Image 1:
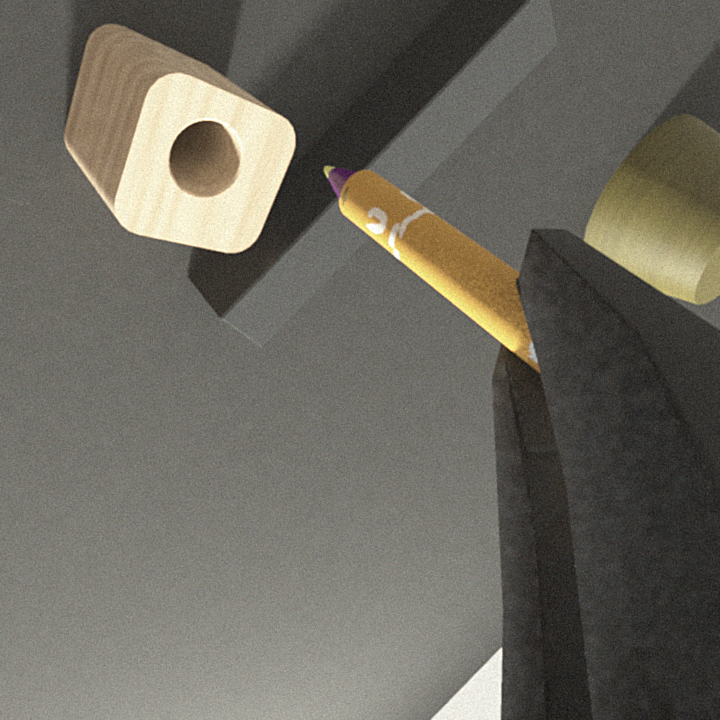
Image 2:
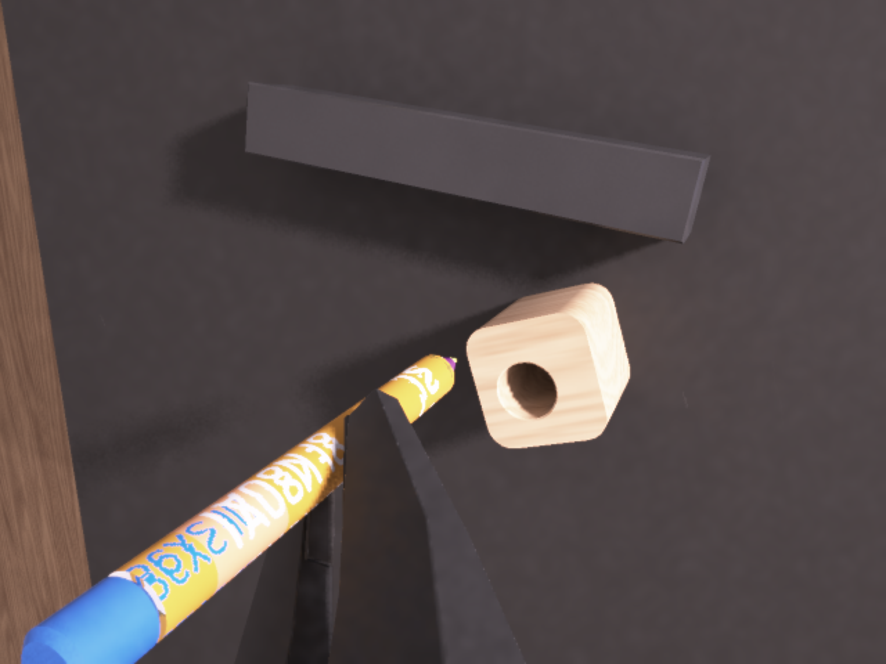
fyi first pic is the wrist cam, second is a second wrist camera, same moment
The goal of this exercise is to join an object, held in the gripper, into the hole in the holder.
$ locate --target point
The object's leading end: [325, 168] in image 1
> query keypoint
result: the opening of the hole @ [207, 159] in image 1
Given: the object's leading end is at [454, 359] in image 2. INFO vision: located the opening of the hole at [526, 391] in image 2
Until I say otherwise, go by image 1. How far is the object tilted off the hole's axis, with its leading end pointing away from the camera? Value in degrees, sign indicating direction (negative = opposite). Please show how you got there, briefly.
If it were straight, the object would be seen about 40° from end-on
It's seen about 40° from end-on
Its rear end leans 40 - 40 = 0°
Final answer: 0

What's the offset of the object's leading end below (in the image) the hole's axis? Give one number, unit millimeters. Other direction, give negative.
-13.2

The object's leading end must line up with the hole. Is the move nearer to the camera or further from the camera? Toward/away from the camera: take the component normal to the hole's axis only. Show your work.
Image 1: leading end at [325, 168], hole at [207, 159]
Image 2: leading end at [454, 359], hole at [526, 391]
Let g be the gap along the axis, d the offset away from image 1's camera, and s the offset downward in image 1
s ≈ -13.2 mm
In image 1 it looks 17.1 mm out along the axis: 0.51 g + 0.86 d + 0.09 s = 17.1
In image 2 it looks 5.3 mm out along the axis: 0.44 g - 0.73 d - 0.52 s = 5.3
Solving: g = 16.0 mm, d = 11.8 mm
Final answer: nearer

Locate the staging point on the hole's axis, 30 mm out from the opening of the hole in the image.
[280, 226]

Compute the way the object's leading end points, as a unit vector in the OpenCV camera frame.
[-0.57, -0.59, 0.57]

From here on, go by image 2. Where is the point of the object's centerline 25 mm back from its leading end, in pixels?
[409, 394]

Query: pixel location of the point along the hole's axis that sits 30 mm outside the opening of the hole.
[487, 437]

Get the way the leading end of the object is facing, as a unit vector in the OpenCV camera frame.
[0.37, -0.24, 0.90]

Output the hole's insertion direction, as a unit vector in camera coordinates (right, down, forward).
[0.38, -0.25, 0.89]

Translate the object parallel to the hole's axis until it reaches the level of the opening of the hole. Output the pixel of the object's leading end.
[477, 341]

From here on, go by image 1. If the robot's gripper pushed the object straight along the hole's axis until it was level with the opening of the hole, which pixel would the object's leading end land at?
[285, 138]

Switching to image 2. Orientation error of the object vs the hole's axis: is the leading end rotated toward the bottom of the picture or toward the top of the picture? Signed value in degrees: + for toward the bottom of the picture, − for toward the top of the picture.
1

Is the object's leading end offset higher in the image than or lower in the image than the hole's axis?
higher
